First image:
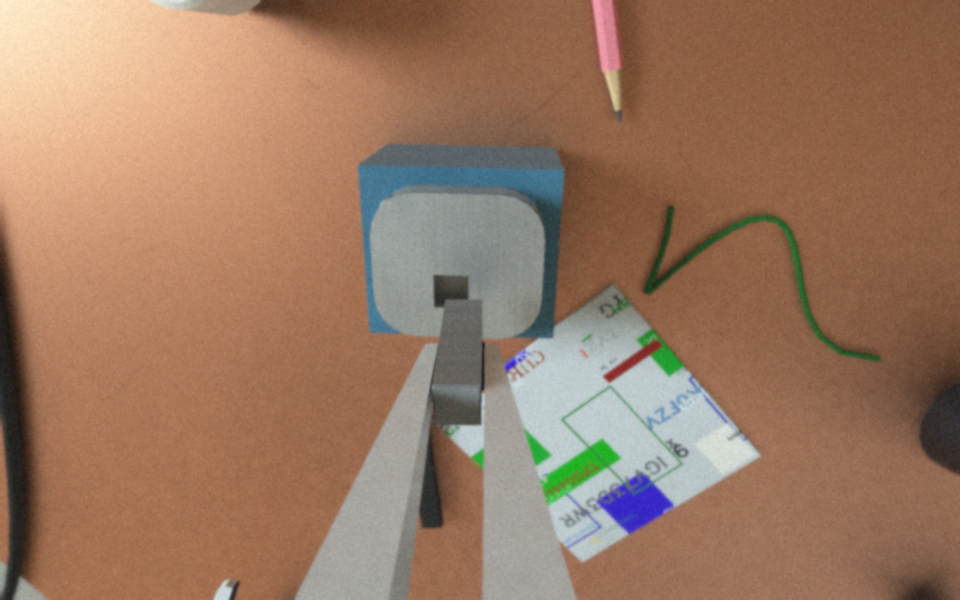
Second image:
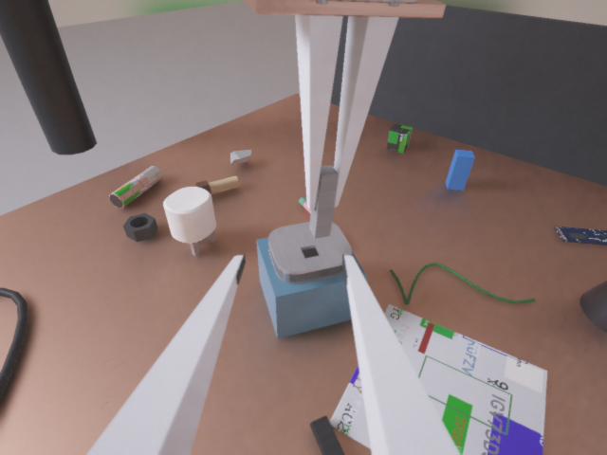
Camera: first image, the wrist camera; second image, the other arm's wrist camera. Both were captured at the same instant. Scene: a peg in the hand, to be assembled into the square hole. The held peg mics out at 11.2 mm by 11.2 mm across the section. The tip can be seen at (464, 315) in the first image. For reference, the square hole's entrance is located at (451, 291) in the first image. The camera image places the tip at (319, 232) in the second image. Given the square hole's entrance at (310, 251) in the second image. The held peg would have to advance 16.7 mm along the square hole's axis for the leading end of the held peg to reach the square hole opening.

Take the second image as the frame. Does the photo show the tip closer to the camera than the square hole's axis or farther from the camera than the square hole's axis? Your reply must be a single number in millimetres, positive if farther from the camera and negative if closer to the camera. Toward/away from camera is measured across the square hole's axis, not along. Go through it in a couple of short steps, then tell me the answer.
The second image: tip at (319, 232), square hole at (310, 251)
The first image: tip at (464, 315), square hole at (451, 291)
Let g be the gap along the axis, d the offset away from the second image's camera, and s the offset to the right in the second image
s ≈ 5.7 mm
In the second image it looks 13.1 mm out along the axis: 0.73 g + 0.68 d - 0.01 s = 13.1
In the first image it looks 5.9 mm out along the axis: 0.39 g - 0.92 d + 0.1 s = 5.9
Solving: g = 16.8 mm, d = 1.3 mm
So: 1.3
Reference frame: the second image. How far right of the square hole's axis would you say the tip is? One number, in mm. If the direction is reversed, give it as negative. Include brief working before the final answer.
Tip at (319, 232), square hole at (310, 251)
Gap along the axis ≈ 16.7 mm
Pushed straight in, it lands at (318, 250)
Its miss has a component of 8.0 px right
Scale that way ≈ 1.4 px/mm
Offset = 8.0 / 1.4 = 5.7 mm
So: 5.7
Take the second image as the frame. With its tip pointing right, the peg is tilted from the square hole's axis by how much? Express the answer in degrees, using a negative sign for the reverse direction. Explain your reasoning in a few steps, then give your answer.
Tip at (319, 232)
30 mm back along its center line: (323, 196)
If it were straight, that would be at (321, 196)
The difference has a component of 2.3 px right
At about 1.57 px/mm, that's 2.3 / 1.57 = 1.5 mm
Its back end leans asin(1.5 / 30) = 3° that way, so its tip points left
So: -3
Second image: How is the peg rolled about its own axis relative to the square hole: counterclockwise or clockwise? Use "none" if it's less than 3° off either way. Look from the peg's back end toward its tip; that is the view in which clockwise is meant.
none
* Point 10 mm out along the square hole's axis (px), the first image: (447, 303)
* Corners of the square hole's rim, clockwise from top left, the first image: (433, 274), (468, 275), (468, 308), (433, 307)
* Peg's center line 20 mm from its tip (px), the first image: (461, 346)
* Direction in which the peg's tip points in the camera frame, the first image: [0.00, -0.41, 0.91]
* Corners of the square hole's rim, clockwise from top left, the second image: (300, 247), (315, 244), (320, 255), (305, 258)
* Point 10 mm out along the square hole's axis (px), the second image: (310, 240)
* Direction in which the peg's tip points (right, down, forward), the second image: [-0.07, 0.77, 0.63]
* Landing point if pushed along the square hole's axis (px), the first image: (468, 294)
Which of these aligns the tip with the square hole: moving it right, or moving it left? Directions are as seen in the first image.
Left
